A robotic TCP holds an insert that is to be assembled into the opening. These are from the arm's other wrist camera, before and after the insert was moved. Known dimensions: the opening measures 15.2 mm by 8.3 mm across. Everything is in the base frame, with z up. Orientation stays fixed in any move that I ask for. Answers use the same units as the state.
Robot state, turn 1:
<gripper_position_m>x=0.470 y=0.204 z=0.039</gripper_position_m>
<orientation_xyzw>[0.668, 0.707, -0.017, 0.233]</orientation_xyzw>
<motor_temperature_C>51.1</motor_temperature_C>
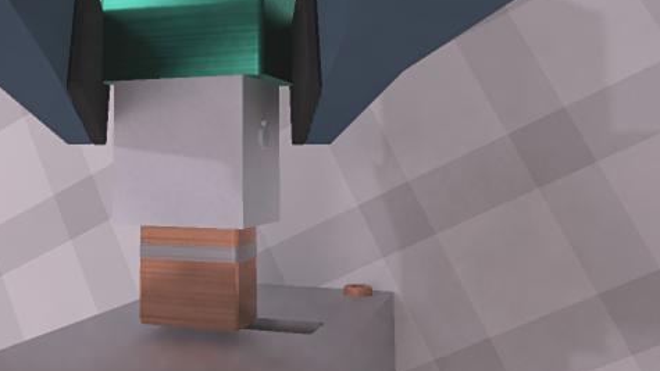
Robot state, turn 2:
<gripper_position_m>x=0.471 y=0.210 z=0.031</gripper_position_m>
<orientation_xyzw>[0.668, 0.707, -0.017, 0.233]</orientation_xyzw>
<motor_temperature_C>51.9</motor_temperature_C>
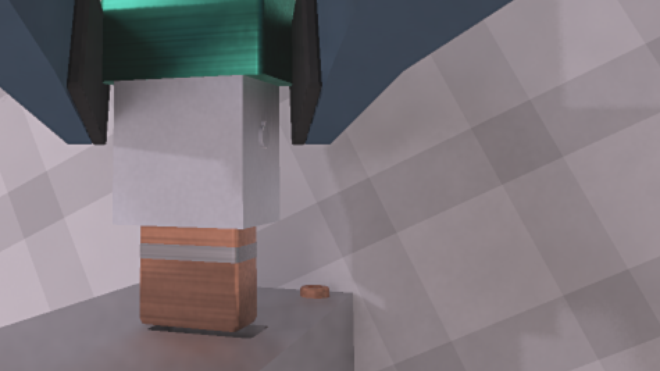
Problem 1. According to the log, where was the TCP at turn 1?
x=0.470 y=0.204 z=0.039
